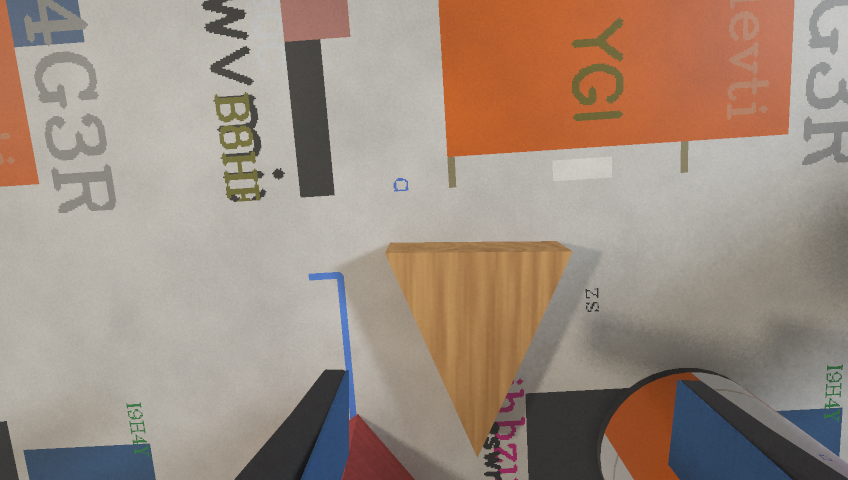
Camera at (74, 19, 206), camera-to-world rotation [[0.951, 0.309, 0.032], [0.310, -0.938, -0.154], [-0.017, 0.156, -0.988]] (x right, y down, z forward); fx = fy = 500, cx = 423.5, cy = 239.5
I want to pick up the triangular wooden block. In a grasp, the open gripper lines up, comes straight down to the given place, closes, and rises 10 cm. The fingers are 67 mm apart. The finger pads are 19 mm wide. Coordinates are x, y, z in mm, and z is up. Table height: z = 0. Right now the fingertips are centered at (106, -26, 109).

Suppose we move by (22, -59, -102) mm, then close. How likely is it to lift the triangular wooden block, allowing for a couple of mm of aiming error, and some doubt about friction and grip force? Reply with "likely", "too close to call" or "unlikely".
likely

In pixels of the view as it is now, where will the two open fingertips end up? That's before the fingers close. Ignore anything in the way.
(398, 431) and (555, 436)
